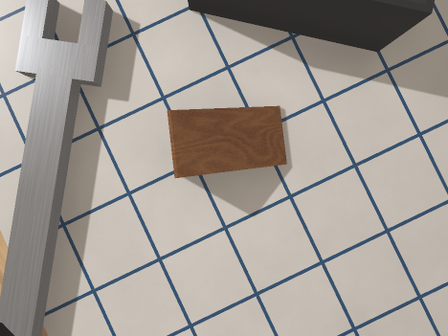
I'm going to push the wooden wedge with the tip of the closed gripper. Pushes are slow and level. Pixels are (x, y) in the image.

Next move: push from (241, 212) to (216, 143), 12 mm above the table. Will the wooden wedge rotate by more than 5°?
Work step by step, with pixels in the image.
In the image, it goes mostly up.
The center of mass is at (215, 141).
The push's line passes through the center of mass.
Pushing up, through the center of mass, slides it with almost no turn.
Answer: No.
